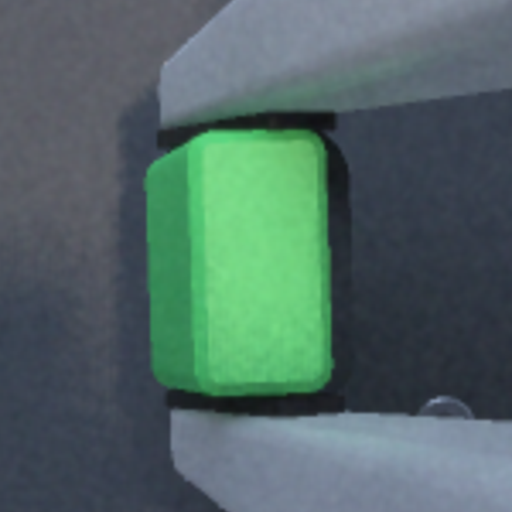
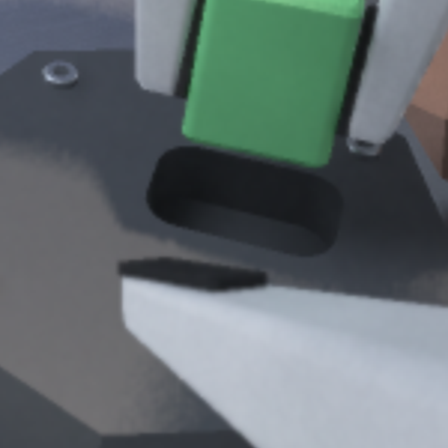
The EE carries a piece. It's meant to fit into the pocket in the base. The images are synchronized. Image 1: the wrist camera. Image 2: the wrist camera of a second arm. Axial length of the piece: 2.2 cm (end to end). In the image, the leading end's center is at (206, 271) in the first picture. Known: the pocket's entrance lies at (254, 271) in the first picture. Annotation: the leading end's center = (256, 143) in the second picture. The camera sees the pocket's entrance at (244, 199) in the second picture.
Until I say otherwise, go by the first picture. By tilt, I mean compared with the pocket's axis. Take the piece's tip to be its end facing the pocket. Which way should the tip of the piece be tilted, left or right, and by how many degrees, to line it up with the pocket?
Right, 17 degrees

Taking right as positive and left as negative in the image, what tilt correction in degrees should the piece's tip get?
17°

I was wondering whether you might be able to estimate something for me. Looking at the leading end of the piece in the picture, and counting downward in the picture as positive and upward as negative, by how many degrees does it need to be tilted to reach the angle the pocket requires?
-2°

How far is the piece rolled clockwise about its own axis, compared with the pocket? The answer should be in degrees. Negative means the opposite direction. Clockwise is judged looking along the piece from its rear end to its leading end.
0
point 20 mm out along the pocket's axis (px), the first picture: (233, 271)
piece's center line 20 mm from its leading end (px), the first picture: (258, 262)
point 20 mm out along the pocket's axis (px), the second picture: (270, 85)
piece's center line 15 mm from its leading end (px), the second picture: (278, 35)
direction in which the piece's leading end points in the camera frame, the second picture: [-0.12, 0.90, 0.42]
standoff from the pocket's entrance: 13 mm
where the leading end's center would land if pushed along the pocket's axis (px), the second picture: (240, 212)
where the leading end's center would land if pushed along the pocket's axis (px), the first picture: (221, 271)

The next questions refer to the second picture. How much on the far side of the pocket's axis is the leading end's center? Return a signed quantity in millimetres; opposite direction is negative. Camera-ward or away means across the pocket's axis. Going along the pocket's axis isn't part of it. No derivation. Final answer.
-3
